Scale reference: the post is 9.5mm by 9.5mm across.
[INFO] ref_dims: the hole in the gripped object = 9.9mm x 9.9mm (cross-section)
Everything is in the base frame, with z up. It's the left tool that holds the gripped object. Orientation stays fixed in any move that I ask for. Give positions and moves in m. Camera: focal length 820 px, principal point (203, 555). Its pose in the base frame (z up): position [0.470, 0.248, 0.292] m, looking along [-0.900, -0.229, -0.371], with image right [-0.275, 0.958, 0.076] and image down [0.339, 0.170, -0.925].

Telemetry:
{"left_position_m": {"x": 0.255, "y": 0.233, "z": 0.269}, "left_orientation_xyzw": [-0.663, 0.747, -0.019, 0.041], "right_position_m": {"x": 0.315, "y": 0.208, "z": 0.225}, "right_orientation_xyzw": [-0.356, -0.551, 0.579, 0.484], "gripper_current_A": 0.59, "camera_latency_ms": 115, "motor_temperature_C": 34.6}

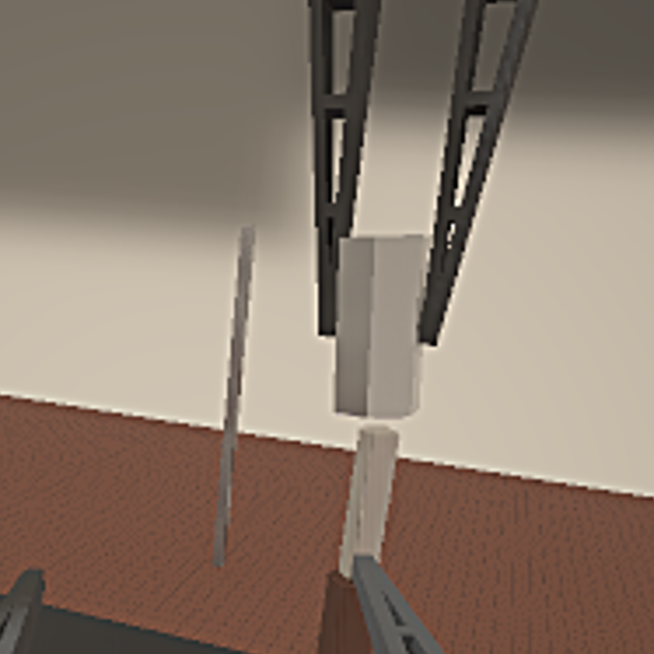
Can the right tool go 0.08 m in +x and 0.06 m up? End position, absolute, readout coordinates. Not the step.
{"x": 0.395, "y": 0.208, "z": 0.285}
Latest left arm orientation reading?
[-0.663, 0.747, -0.019, 0.041]
